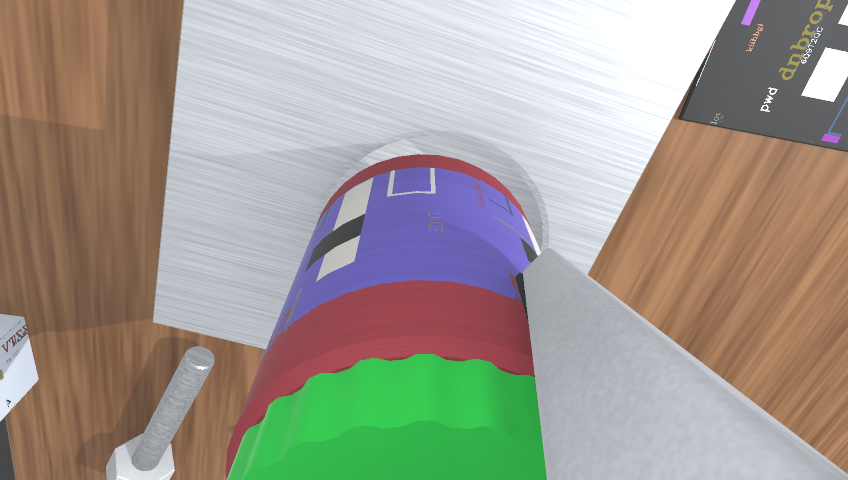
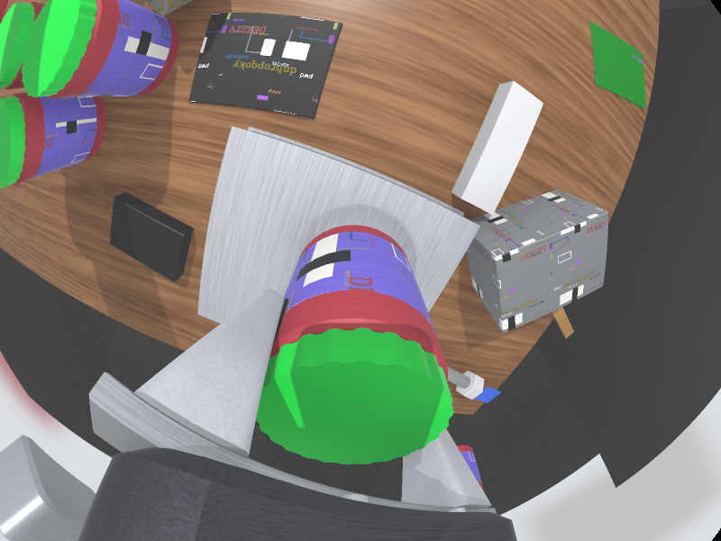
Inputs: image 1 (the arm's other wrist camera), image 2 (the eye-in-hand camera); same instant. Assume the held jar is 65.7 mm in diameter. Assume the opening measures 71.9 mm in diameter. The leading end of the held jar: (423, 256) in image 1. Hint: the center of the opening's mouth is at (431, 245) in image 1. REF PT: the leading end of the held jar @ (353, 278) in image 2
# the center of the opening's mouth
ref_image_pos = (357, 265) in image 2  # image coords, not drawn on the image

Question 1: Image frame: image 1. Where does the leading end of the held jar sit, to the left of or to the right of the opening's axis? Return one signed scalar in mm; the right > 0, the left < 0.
-2.7
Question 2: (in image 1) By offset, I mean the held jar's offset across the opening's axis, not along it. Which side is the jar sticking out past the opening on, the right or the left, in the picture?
left
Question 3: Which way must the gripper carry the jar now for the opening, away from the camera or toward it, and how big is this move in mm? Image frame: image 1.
Away from the camera, 2.4 mm.
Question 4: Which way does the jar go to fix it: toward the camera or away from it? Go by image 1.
Away from the camera, 2.4 mm.
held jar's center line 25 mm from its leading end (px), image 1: (422, 303)
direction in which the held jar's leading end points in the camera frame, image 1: [0.00, -0.47, 0.88]
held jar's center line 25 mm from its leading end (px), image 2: (353, 303)
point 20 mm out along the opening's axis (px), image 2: (357, 282)
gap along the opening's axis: 11.3 mm
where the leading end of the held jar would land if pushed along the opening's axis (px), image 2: (353, 269)
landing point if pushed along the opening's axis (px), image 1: (423, 238)
